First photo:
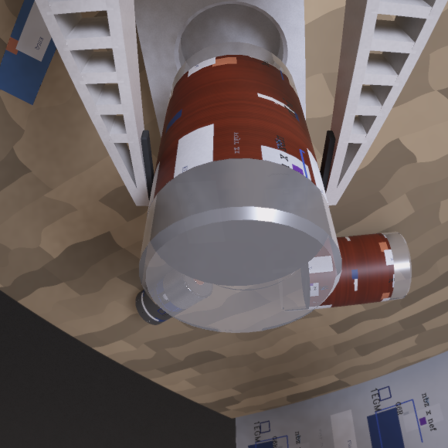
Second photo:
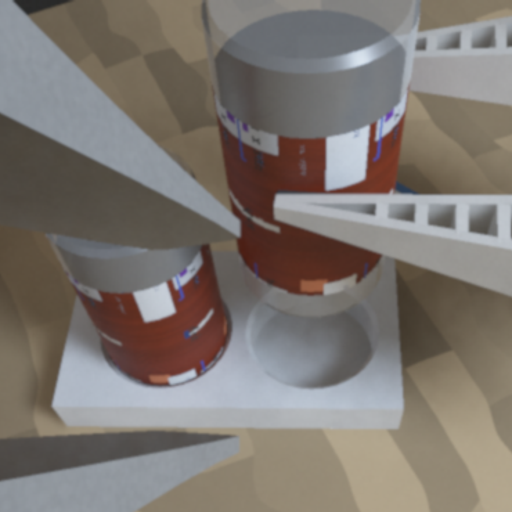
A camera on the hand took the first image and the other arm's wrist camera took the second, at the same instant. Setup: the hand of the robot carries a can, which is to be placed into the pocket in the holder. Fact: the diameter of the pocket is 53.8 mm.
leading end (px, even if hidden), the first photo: [233, 97]
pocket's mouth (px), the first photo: [231, 55]
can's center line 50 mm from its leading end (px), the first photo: [236, 173]
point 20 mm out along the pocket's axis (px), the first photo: [232, 72]
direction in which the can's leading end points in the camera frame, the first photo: [-0.01, -0.63, 0.77]
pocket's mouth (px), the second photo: [312, 331]
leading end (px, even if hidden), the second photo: [311, 262]
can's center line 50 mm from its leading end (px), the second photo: [311, 151]
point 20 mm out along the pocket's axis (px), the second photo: [312, 302]
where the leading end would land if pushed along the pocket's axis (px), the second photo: [312, 331]
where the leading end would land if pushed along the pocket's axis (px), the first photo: [231, 55]
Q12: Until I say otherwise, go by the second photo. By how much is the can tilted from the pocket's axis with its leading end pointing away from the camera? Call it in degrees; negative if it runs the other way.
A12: -0.2
